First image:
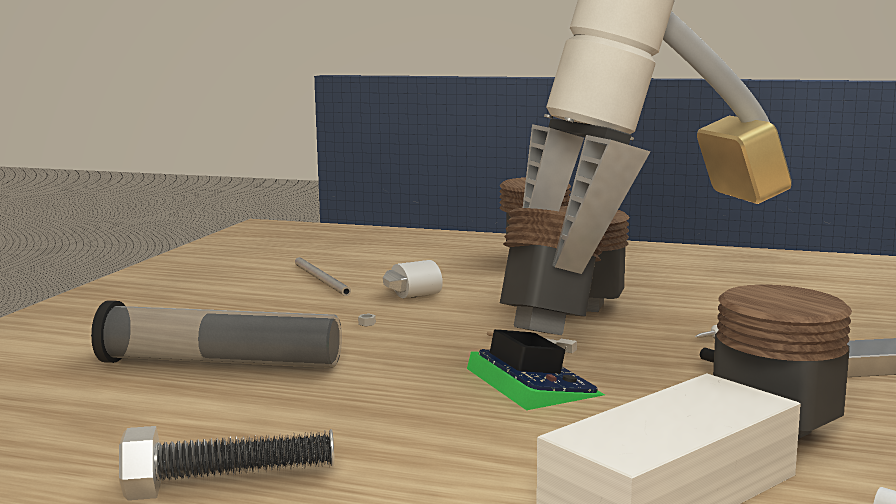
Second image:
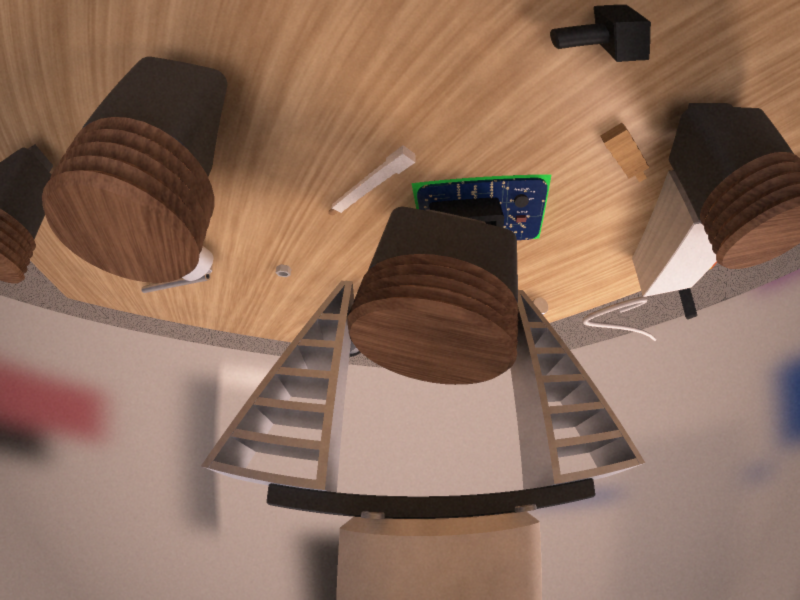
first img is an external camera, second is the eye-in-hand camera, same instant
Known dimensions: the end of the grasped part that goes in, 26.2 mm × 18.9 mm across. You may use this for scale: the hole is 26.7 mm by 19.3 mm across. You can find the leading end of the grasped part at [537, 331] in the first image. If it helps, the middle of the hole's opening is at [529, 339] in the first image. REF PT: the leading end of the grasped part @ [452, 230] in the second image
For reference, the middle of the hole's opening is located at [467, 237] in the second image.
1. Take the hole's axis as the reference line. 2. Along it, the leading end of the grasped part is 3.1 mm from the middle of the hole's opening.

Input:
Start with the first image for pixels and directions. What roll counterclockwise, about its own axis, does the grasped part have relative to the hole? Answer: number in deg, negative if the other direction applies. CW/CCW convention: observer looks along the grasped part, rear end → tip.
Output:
-13
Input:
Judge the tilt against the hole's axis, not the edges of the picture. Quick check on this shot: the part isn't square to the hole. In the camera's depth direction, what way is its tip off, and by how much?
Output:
Toward the camera, 12°
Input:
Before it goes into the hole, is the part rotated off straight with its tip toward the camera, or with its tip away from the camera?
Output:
It's rotated with its tip toward the camera.
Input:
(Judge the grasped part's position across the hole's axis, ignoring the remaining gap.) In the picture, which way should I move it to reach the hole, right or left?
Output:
left
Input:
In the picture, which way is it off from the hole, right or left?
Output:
right
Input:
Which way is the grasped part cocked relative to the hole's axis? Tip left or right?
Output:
right
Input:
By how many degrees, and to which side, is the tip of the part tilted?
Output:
2° to the right
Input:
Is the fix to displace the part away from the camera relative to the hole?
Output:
No
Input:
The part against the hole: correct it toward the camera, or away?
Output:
toward the camera
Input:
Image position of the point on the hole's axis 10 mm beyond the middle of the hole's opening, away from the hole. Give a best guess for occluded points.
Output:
[533, 321]
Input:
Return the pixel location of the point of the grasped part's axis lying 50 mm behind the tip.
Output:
[553, 239]
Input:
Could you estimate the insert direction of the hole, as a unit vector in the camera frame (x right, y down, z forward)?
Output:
[-0.19, 0.97, 0.14]
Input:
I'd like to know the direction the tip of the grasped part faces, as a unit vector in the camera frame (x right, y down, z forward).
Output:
[-0.18, 0.98, -0.07]
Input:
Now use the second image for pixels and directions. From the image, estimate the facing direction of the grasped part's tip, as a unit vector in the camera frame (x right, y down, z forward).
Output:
[0.23, -0.78, 0.58]
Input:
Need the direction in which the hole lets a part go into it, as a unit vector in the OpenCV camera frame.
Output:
[0.03, -0.84, 0.55]
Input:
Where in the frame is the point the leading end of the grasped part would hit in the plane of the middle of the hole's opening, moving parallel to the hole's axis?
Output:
[451, 225]
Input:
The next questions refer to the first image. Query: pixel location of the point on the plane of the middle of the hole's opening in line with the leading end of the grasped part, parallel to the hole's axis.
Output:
[536, 336]
